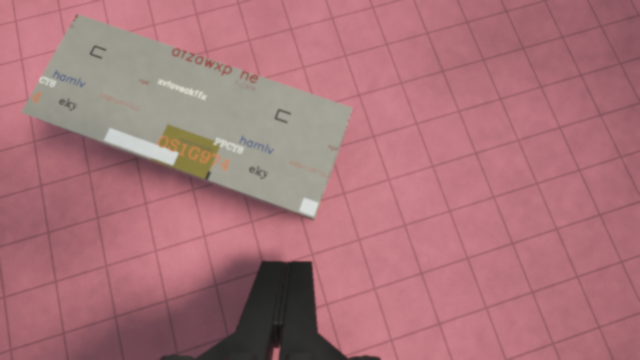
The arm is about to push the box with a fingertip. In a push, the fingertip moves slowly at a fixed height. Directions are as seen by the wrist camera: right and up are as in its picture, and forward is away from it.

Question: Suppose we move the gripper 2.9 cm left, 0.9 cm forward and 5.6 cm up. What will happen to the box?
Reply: It slides, and turns counterclockwise by about 20° (seen from above).

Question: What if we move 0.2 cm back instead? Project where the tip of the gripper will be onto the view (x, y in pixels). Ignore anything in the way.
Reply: [286, 274]

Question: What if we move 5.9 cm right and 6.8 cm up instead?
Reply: [457, 77]
